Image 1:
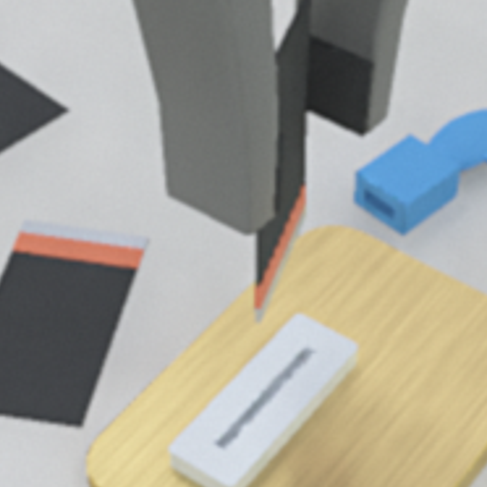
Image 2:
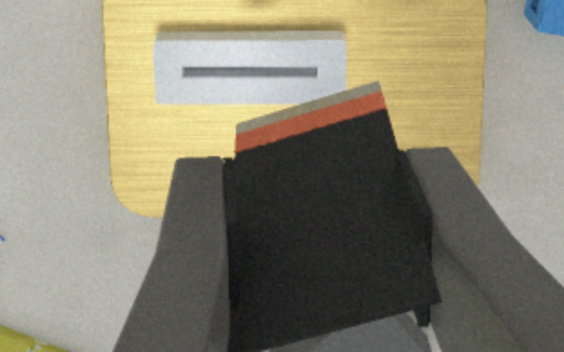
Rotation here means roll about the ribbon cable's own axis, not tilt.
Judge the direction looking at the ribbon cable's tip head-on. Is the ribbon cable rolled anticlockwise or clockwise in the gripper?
clockwise
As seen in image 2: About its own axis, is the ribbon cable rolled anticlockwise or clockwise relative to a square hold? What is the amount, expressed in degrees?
anticlockwise, 19 deg
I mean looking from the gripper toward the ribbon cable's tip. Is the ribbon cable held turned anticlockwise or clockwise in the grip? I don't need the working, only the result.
anticlockwise
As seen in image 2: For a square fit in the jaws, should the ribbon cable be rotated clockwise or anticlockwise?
clockwise
